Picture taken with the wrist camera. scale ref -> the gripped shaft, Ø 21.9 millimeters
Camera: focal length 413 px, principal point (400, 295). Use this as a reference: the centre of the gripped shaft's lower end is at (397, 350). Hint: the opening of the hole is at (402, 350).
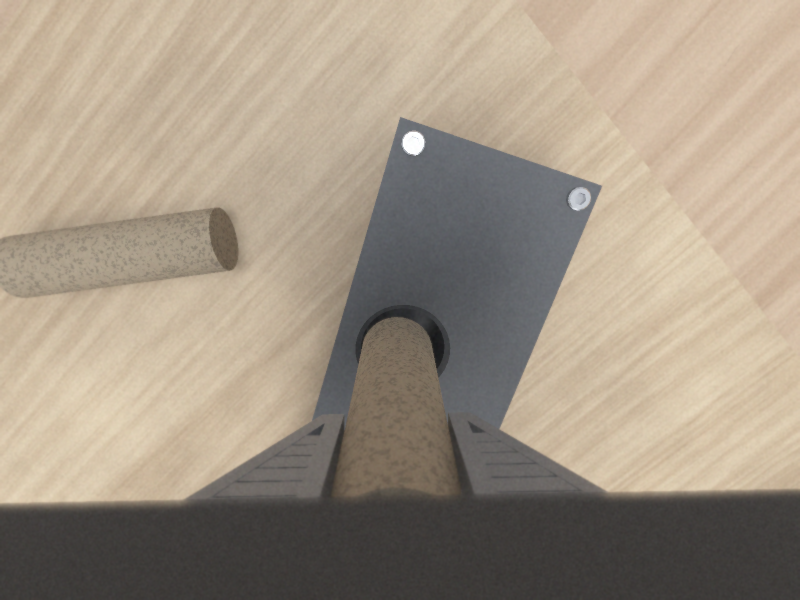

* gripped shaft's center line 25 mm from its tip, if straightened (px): (397, 387)
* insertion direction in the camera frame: [-0.02, -0.26, 0.97]
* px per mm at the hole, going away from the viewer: 2.9
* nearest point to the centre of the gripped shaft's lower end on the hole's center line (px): (402, 350)
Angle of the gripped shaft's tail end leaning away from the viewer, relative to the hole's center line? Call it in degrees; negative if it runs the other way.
1
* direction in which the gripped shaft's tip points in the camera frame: [-0.01, -0.27, 0.96]
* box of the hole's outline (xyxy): [360, 310, 444, 388]
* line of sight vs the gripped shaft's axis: 23°
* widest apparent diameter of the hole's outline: 84 px
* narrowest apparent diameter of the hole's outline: 78 px
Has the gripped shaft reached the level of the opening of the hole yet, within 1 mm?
yes
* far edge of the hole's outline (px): (404, 388)
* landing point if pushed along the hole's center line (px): (397, 349)
